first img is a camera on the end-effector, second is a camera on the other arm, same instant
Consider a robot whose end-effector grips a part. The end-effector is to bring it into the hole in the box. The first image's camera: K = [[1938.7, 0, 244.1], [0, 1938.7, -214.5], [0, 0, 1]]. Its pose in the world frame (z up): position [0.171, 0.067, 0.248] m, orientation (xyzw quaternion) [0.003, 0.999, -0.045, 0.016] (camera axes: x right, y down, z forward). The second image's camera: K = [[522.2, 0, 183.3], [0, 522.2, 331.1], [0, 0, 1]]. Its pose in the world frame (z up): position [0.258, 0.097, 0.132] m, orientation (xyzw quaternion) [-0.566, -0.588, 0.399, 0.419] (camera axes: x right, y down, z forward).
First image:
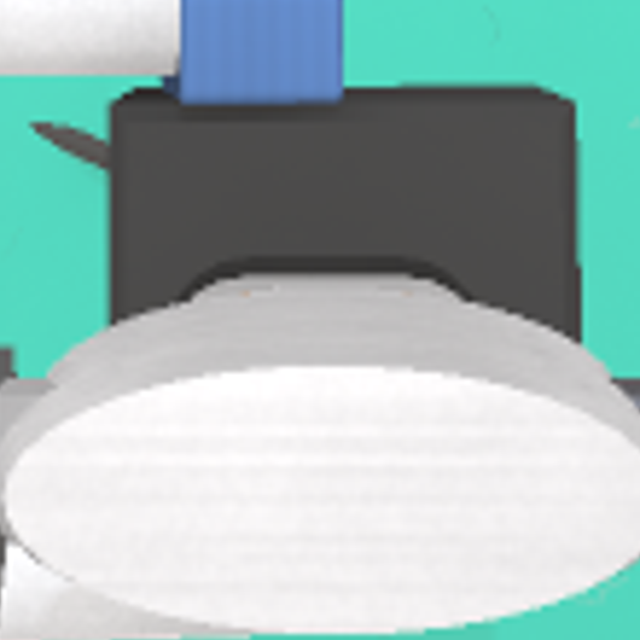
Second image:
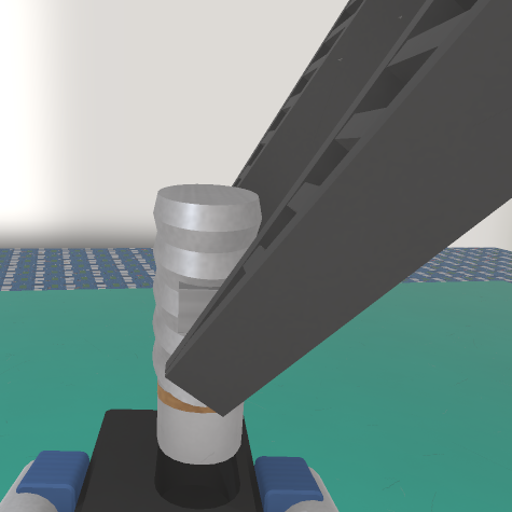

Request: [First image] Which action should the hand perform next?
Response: It's lined up and straight, so slide it straight in.
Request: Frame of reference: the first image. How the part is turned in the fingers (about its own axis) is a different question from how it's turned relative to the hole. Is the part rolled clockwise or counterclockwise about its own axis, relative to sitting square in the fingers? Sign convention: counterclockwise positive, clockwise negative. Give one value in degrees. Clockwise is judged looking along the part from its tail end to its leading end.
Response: 0
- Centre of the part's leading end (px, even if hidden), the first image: (326, 366)
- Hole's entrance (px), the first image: (325, 348)
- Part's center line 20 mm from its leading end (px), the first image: (329, 418)
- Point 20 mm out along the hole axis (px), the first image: (327, 395)
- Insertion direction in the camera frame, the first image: [0.03, 0.11, 0.99]
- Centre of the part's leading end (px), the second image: (198, 425)
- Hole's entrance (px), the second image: (196, 462)
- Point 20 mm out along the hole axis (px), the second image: (200, 367)
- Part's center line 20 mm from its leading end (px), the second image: (202, 325)
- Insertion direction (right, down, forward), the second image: [-0.02, 0.94, 0.33]
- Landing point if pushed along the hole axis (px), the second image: (196, 462)
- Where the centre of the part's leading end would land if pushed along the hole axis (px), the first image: (325, 348)
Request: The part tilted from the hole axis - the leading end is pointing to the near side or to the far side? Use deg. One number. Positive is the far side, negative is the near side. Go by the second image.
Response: 0
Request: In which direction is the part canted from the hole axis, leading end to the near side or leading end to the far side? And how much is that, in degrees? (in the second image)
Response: 0°
